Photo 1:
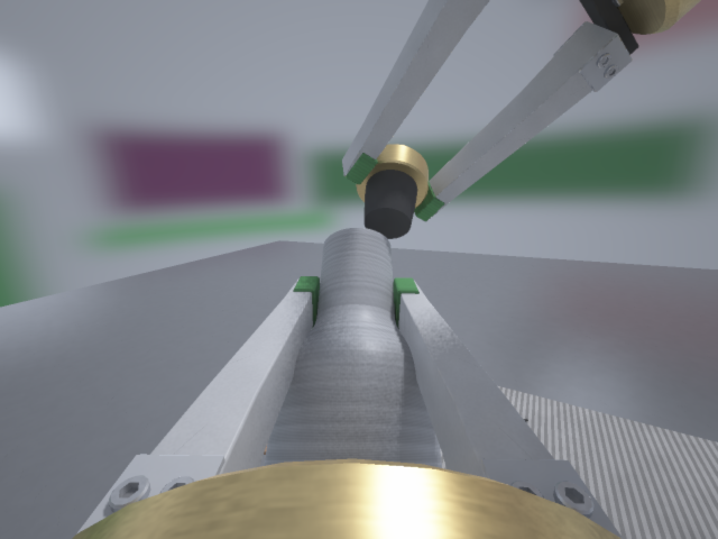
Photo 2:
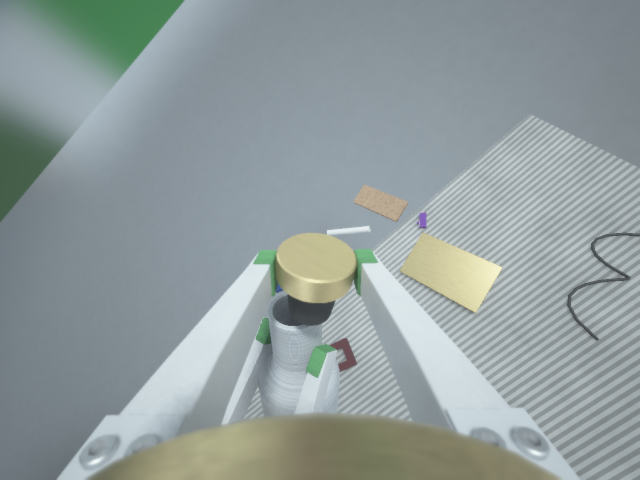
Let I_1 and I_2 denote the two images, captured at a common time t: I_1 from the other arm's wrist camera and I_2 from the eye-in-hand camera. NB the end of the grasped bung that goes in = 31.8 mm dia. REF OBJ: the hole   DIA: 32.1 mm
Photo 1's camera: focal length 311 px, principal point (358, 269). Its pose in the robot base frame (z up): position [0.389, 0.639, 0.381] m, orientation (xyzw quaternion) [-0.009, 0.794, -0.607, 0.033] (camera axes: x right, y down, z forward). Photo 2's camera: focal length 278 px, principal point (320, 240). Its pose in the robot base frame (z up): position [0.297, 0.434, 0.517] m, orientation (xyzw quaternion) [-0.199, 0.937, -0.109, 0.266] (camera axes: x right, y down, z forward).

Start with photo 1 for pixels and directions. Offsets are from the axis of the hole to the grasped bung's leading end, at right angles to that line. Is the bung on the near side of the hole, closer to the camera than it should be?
Yes
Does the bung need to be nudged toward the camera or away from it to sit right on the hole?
Away from it
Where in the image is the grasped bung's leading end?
(387, 224)
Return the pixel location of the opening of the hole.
(357, 248)
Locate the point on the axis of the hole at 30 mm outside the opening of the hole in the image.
(357, 208)
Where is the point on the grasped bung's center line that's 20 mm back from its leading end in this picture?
(390, 199)
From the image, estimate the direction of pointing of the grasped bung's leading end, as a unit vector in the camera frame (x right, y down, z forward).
[-0.14, 0.84, -0.52]
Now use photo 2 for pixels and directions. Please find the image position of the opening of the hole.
(295, 308)
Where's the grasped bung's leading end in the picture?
(310, 308)
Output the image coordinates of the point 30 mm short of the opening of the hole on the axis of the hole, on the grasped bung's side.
(293, 274)
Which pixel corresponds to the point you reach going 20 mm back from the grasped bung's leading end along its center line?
(313, 285)
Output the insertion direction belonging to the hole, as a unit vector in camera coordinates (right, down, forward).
[0.00, 0.87, 0.50]
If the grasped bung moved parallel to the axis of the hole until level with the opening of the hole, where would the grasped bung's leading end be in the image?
(310, 323)
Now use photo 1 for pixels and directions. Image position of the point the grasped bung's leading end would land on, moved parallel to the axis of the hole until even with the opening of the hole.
(388, 243)
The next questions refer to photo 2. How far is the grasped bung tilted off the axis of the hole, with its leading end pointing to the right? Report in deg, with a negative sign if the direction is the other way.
-6
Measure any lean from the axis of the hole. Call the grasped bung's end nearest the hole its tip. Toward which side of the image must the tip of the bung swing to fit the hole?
Right
